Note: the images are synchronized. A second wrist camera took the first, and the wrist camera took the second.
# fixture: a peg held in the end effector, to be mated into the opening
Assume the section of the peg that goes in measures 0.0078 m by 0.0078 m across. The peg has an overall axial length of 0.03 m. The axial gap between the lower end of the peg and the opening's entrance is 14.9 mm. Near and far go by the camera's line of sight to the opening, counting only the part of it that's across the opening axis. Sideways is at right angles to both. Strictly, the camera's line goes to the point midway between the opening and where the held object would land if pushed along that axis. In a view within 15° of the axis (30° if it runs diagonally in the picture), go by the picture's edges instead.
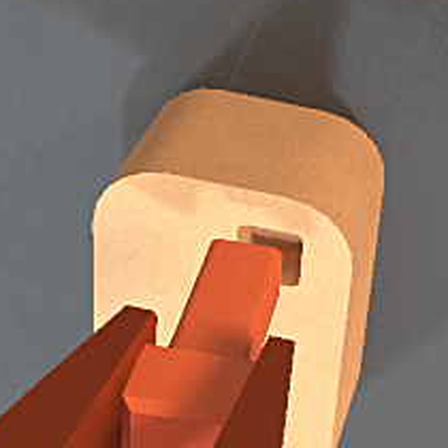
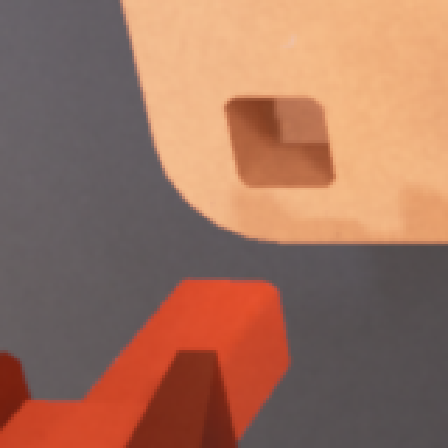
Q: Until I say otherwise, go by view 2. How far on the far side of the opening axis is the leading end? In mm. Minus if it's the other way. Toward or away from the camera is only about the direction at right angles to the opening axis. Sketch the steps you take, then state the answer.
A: View 2: leading end at [235, 324], opening at [280, 142]
View 1: leading end at [245, 269], opening at [268, 256]
Let g be the gap along the axis, d the offset away from view 2's camera, and s the offset to the right in view 2
s ≈ 4.4 mm
In view 2 it looks 13.5 mm out along the axis: 0.52 g + 0.85 d - 0.02 s = 13.5
In view 1 it looks 2.4 mm out along the axis: 0.59 g - 0.76 d - 0.29 s = 2.4
Solving: g = 15.0 mm, d = 6.8 mm
Answer: 6.8
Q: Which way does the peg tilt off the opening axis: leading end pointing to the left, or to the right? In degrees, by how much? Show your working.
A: Leading end at [235, 324]
10 mm back along its center line: [185, 390]
If it were straight, that would be at [193, 396]
The difference has a component of 9.4 px to the left
At about 14.51 px/mm, that's 9.4 / 14.51 = 0.6 mm
Its back end leans asin(0.6 / 10) = 3° that way, so its leading end points to the right
Answer: 3° right
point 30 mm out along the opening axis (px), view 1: [199, 408]
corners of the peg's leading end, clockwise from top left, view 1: [211, 235], [283, 248], [278, 302], [208, 290]
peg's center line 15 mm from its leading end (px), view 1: [214, 355]
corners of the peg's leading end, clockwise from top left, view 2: [177, 277], [277, 281], [292, 371], [194, 367]
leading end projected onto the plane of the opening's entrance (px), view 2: [291, 231]
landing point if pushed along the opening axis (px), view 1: [277, 202]
